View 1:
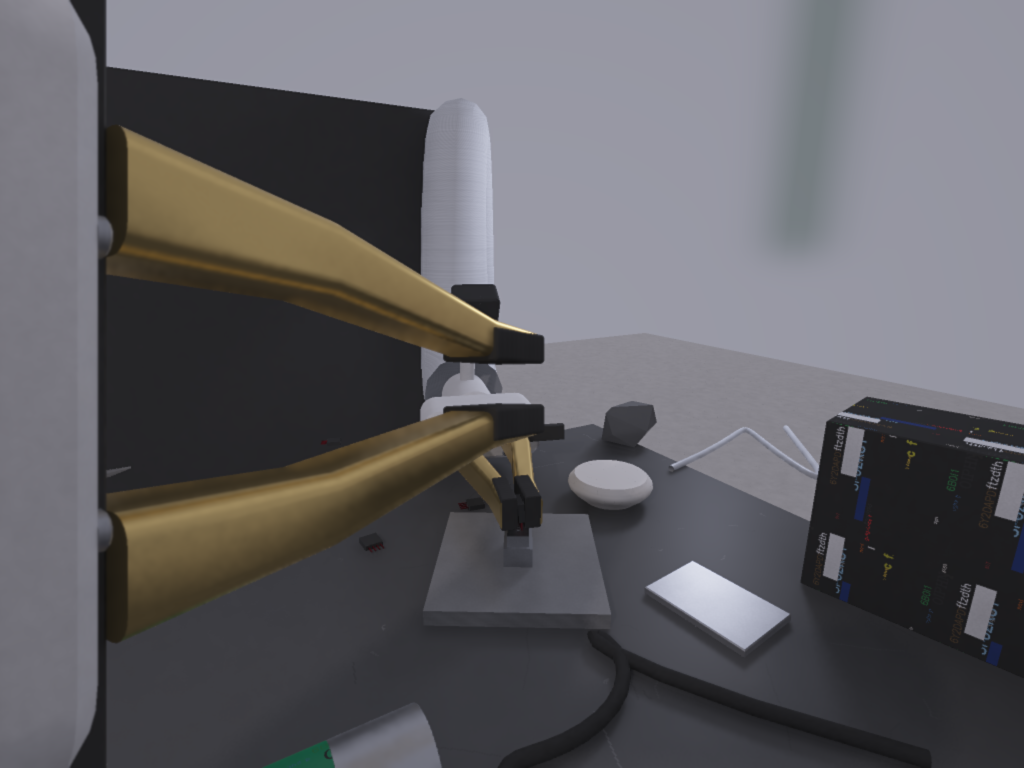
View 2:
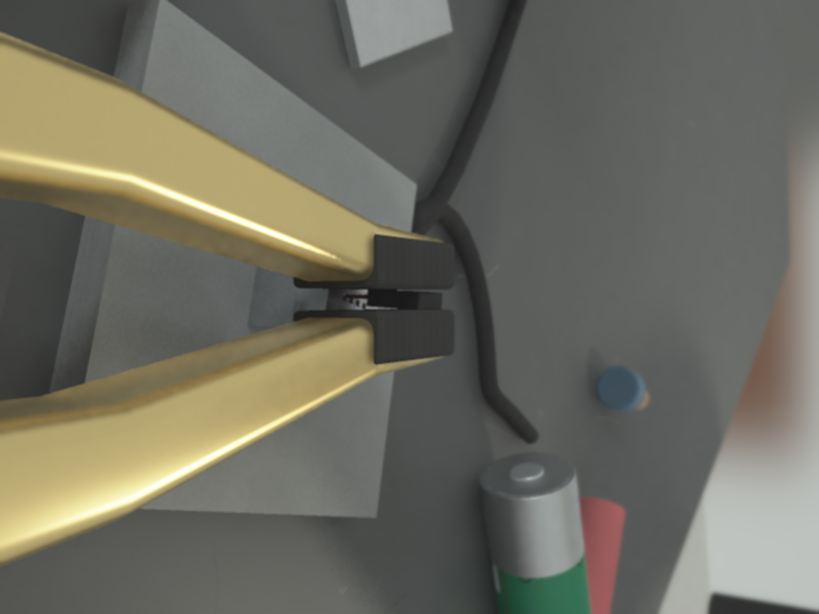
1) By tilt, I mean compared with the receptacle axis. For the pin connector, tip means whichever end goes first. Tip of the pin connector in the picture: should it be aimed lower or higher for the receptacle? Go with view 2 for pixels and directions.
lower
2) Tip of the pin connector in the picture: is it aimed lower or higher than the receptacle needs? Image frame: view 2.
higher
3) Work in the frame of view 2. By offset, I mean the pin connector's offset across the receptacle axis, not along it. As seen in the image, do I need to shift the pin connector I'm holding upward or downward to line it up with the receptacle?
downward
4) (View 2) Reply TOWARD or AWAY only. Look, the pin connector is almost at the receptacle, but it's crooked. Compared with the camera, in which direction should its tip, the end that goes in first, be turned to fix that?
AWAY
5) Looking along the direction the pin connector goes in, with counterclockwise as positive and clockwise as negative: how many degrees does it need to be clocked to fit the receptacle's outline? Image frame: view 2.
-13.6°
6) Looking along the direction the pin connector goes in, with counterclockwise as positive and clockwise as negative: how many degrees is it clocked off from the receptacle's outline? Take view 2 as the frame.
13.6°
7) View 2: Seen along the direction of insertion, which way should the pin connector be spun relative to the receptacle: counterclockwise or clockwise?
It should be spun clockwise.
